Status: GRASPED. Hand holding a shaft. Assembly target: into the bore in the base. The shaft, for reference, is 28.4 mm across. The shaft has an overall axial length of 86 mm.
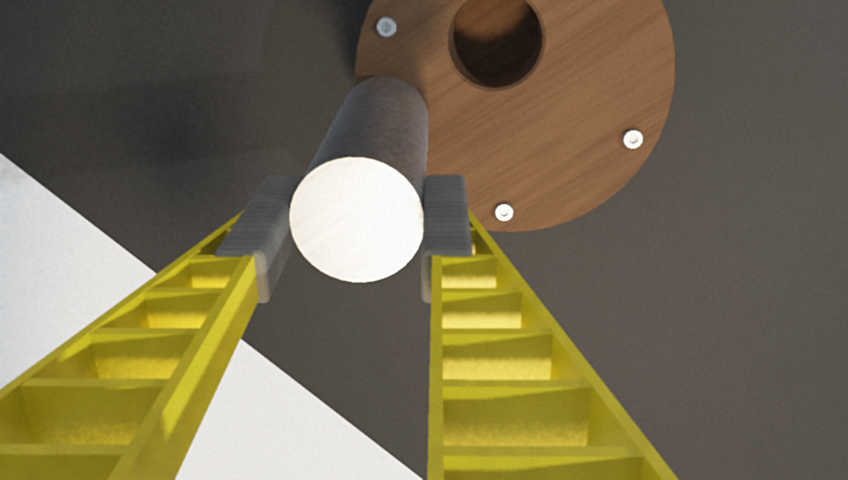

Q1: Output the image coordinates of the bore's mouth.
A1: (494, 40)
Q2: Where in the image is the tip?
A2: (384, 120)
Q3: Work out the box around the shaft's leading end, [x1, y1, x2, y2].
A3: [340, 76, 428, 162]
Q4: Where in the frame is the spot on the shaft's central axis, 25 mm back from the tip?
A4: (378, 142)
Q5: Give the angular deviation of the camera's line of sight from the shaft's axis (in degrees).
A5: 15
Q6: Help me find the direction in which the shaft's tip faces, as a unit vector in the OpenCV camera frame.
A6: [0.02, -0.40, 0.92]
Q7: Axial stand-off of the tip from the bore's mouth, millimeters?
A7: Hard to tell when looking along the axis: probably 0 to 18 mm. A look from the side would help.
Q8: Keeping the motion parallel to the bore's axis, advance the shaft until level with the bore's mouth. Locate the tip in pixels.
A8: (386, 118)
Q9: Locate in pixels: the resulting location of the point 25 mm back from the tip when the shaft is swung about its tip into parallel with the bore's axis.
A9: (370, 137)
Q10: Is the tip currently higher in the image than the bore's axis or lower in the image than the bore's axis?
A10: Lower
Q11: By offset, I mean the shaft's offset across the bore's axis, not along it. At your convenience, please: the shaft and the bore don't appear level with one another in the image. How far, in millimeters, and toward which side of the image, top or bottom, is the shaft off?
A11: Toward the bottom, 25 mm
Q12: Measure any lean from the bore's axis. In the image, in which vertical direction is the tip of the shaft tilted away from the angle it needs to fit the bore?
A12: Up
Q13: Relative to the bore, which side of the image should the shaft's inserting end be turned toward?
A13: Right
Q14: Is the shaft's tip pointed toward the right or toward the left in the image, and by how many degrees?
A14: Toward the left, 5°
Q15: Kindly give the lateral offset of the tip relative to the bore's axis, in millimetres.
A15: 42
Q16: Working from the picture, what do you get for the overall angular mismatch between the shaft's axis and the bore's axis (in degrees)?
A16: 6
